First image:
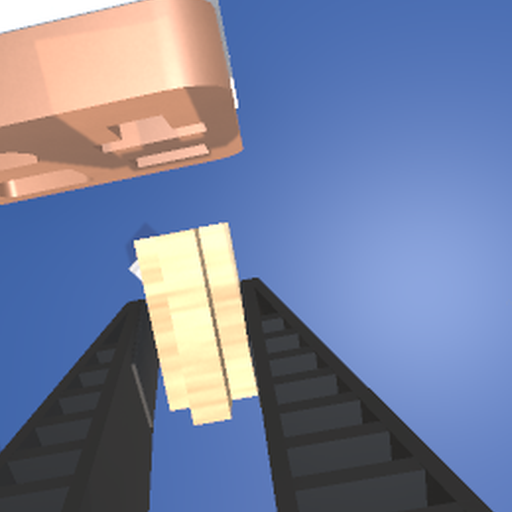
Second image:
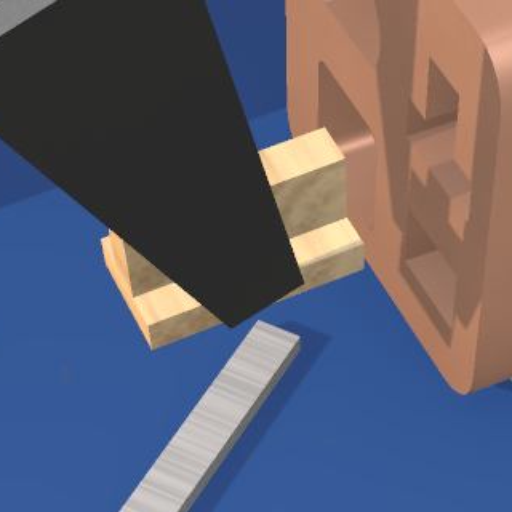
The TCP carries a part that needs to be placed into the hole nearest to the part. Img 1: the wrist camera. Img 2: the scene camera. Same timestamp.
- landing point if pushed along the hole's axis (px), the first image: (159, 132)
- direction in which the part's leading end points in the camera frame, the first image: [-0.19, -0.97, -0.16]
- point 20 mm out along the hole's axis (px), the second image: (345, 159)
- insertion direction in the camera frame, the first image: [-0.19, -0.98, -0.11]
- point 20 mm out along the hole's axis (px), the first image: (162, 219)
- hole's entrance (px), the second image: (440, 128)

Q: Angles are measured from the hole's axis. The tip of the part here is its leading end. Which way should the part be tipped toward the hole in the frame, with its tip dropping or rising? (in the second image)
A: dropping

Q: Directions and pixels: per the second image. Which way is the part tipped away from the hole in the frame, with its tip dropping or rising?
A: rising
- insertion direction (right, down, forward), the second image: [0.90, -0.34, 0.27]
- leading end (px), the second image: (336, 186)
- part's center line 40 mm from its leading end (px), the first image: (211, 393)
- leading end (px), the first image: (178, 231)

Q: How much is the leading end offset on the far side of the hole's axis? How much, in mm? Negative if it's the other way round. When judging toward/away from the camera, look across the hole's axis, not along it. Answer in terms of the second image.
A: +0.4
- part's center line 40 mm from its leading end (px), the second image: (139, 259)
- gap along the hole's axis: 23.3 mm

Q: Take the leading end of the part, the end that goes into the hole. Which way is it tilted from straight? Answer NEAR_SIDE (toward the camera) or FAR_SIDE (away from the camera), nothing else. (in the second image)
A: NEAR_SIDE

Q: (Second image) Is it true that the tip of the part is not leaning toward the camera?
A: No

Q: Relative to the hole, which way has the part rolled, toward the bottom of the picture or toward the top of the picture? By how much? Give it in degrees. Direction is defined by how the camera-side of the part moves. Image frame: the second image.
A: down, 2°

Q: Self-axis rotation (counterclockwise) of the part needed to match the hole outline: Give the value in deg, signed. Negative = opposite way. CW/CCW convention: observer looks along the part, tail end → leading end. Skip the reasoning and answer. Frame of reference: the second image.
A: +2
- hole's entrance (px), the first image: (145, 132)

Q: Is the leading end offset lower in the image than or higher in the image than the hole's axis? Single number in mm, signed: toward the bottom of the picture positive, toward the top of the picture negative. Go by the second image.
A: +4.2

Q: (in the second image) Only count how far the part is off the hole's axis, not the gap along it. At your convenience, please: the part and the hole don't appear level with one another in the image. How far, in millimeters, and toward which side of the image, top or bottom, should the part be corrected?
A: Toward the top, 4.2 mm
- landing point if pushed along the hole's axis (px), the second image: (446, 150)

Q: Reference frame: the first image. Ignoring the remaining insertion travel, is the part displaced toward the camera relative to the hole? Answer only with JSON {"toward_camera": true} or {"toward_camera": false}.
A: {"toward_camera": false}

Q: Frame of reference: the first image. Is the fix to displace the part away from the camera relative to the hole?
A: No

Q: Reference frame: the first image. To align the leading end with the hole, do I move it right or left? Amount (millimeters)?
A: left, 3.2 mm
